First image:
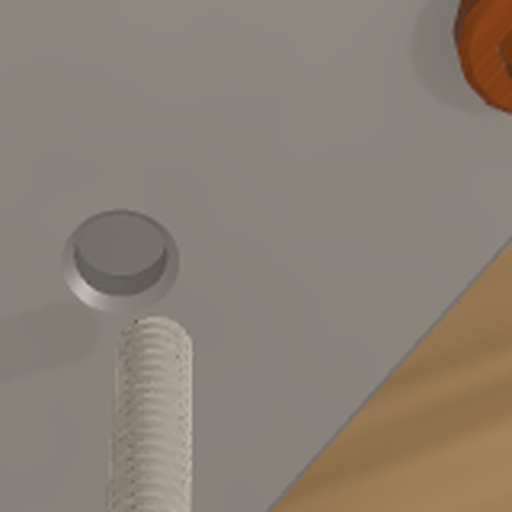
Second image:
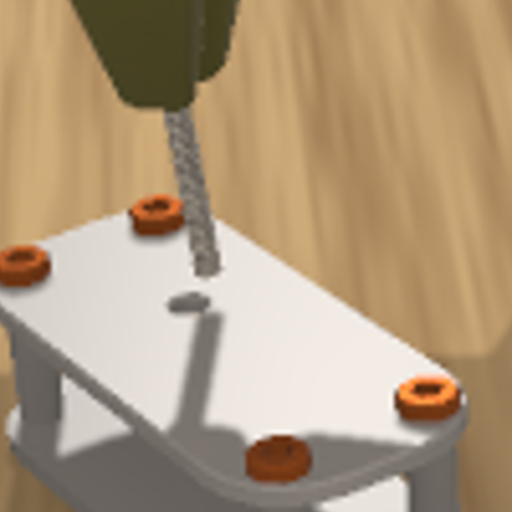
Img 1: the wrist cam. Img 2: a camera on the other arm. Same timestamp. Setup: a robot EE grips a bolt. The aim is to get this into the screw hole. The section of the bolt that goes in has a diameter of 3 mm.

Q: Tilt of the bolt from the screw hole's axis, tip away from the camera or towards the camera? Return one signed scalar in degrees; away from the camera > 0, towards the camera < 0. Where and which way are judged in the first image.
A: 4.6
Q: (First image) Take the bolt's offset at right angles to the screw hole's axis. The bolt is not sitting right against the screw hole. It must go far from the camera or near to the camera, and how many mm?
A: Near to the camera, by 1.9 mm.
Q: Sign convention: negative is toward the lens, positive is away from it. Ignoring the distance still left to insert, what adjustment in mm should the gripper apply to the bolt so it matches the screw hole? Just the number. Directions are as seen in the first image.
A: -1.9
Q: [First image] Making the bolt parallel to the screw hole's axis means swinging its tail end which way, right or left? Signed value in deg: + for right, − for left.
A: 1.5
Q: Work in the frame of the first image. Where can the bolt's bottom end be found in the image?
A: (155, 346)
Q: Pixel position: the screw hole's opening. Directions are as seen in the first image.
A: (120, 262)
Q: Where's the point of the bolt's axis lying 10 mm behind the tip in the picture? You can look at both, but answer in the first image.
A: (149, 486)
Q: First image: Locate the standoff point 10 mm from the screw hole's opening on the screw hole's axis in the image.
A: (118, 407)
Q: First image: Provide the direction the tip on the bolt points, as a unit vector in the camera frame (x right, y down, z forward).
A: [0.03, -0.24, 0.97]
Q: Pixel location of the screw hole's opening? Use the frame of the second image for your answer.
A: (188, 304)
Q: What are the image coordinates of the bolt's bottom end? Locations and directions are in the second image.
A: (208, 272)
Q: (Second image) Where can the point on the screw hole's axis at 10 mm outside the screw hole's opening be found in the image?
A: (179, 215)
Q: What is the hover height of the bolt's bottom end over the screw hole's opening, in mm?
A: 3.1 mm
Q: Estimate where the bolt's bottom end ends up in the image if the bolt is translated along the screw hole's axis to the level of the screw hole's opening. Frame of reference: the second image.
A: (211, 299)
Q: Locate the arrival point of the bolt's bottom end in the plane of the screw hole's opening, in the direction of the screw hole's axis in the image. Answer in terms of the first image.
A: (154, 303)
